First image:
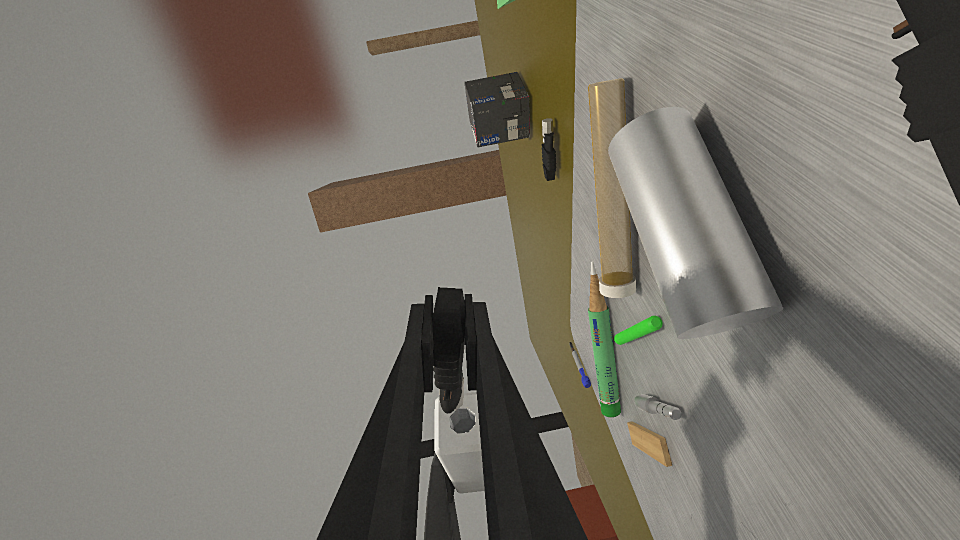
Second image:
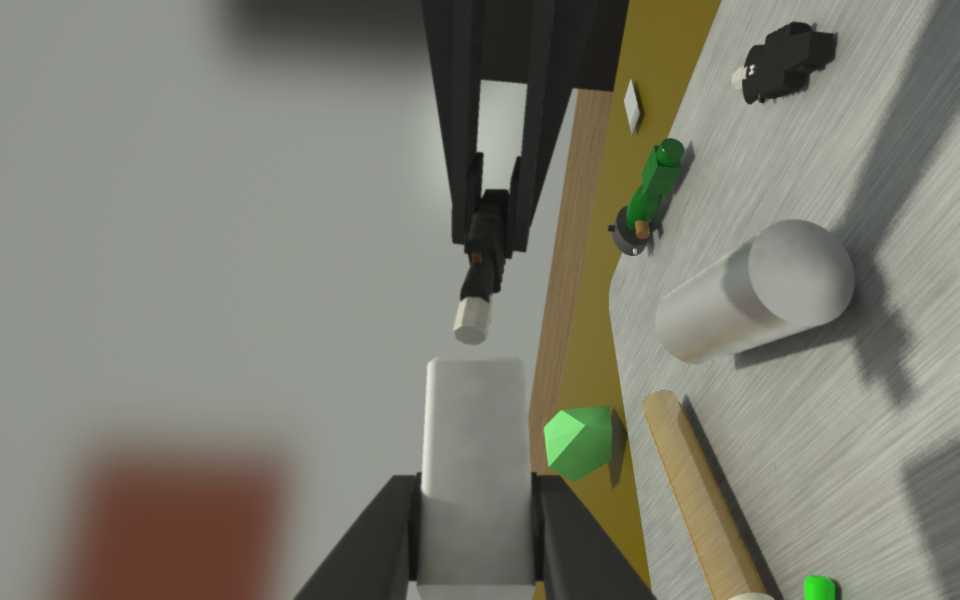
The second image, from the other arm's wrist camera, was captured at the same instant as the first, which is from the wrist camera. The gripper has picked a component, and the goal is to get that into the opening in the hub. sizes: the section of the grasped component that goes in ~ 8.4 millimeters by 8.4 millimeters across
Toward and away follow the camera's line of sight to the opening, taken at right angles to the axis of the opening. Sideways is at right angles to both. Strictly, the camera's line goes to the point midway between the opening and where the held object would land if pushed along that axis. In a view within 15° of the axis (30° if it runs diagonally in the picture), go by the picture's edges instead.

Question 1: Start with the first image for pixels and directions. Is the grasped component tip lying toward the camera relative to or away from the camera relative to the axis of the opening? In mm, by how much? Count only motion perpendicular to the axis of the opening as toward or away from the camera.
away, 2.6 mm
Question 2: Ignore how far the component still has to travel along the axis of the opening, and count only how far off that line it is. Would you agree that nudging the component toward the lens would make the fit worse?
No
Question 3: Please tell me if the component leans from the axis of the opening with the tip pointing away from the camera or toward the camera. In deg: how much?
toward, 2°
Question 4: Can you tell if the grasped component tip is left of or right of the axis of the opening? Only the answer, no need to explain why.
left
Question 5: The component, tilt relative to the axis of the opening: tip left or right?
left
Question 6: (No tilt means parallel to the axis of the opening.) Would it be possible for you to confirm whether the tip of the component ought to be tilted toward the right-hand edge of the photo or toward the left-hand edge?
It ought to be tilted toward the right-hand edge.
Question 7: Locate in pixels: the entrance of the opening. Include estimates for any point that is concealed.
(462, 420)
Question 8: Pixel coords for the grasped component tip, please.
(451, 400)
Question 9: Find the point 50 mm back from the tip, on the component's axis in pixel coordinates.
(448, 305)
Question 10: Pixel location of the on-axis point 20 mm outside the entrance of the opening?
(453, 396)
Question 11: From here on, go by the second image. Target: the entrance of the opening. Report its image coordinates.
(476, 376)
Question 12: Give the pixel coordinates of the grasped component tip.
(469, 335)
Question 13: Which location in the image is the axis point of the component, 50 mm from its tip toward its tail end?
(496, 206)
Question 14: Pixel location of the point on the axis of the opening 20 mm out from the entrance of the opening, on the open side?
(476, 308)
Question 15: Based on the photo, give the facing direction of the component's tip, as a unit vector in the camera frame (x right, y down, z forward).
[-0.16, 0.76, -0.63]
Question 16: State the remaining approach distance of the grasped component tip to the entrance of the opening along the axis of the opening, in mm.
13.0 mm
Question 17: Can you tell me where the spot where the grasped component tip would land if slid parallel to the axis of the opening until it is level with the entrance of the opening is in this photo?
(469, 380)
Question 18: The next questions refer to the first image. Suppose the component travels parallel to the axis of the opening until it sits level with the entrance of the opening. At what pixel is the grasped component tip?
(457, 415)
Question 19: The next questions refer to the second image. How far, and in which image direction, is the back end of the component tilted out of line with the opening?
9° to the right
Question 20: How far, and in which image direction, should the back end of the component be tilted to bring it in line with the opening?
9° to the left
